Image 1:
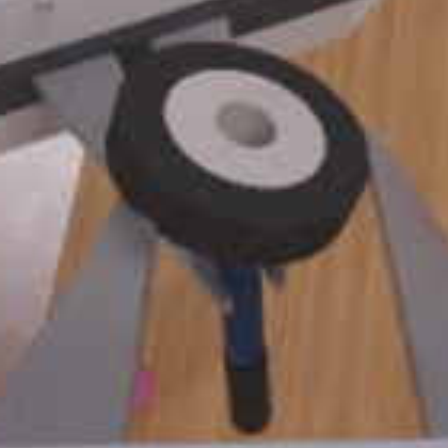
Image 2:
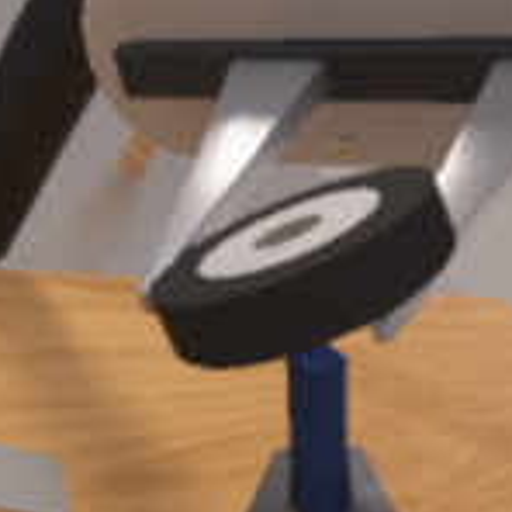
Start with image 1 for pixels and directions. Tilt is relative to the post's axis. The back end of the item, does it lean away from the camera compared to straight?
Yes
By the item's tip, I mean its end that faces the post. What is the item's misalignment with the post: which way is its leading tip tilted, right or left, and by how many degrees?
Left, 19 degrees
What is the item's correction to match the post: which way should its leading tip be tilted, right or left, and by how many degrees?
Right, 19 degrees
